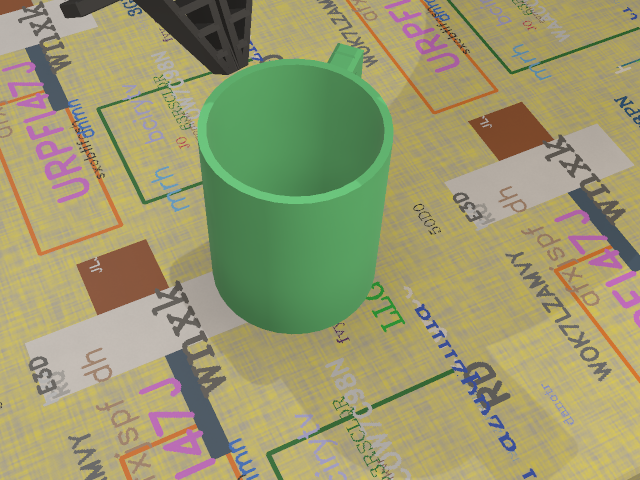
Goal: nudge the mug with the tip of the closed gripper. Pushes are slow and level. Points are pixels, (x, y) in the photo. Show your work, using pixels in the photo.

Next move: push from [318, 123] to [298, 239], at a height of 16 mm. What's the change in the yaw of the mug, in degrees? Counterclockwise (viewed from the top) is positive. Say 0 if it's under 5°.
Center of mass: [300, 200]
The line of the push goes through the center of mass.
That leaves almost no lever to turn it.
Answer: 0
